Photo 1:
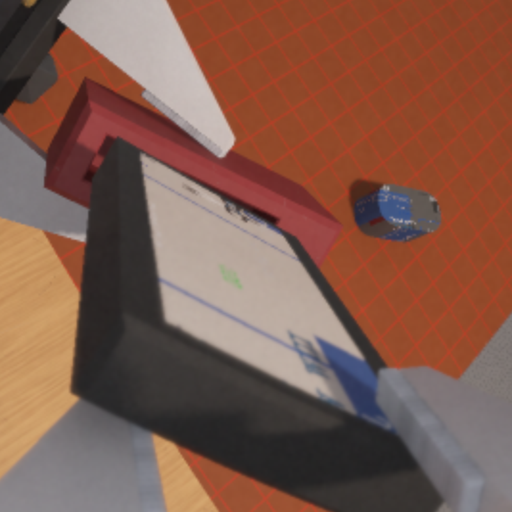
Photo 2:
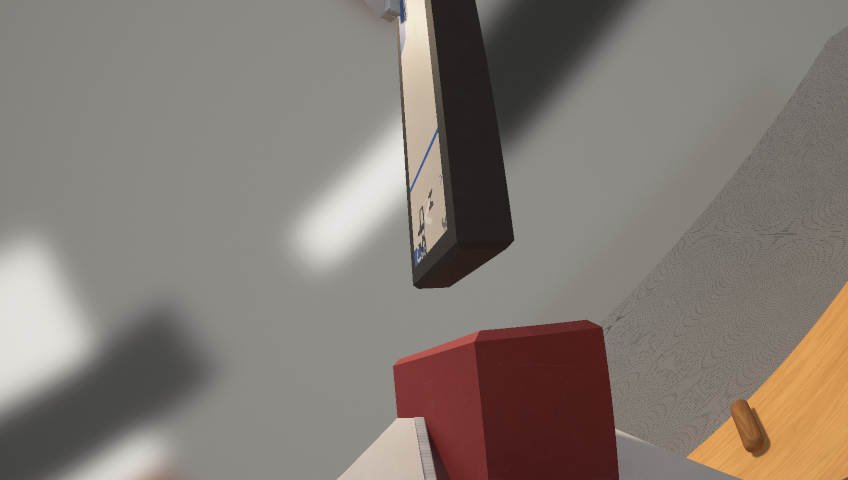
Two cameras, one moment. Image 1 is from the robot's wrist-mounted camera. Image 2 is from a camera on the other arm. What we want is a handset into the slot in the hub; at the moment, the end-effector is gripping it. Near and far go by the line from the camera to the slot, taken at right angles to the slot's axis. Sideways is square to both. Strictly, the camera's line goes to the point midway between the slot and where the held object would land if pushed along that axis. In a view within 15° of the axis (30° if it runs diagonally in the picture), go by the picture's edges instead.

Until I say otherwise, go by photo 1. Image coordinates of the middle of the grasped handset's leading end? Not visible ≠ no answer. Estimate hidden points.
[195, 207]

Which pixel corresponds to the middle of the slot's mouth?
[182, 200]

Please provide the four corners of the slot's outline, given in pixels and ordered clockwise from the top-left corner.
[106, 135], [278, 219], [254, 260], [83, 179]

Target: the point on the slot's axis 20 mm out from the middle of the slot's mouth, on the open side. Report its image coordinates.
[195, 225]

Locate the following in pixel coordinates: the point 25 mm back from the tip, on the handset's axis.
[208, 241]

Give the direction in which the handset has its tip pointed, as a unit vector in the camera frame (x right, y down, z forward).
[-0.05, -0.10, 0.99]

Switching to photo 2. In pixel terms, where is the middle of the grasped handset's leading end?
[454, 272]

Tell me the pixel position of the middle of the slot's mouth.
[473, 344]

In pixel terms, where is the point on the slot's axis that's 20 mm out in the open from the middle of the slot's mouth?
[463, 256]

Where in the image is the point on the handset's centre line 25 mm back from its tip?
[444, 168]

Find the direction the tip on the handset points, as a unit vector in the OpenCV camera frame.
[0.07, 0.97, -0.25]

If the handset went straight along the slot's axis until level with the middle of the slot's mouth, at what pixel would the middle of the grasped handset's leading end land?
[462, 345]

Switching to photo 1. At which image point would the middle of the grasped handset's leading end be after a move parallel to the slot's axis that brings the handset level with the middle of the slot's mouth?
[185, 188]

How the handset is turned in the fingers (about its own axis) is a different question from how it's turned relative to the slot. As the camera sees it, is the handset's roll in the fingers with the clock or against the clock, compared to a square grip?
with the clock

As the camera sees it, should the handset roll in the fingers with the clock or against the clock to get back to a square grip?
against the clock

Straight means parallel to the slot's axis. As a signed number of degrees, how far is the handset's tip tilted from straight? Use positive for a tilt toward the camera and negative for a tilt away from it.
-2.5°

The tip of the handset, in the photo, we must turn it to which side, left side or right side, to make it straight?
left

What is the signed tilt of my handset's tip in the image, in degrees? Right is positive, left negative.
2.2°

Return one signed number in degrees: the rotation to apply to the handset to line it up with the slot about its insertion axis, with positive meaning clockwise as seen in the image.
-3.0

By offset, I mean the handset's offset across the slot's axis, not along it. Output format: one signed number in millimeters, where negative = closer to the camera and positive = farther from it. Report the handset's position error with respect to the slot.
-2.3

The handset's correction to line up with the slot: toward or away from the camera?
Away
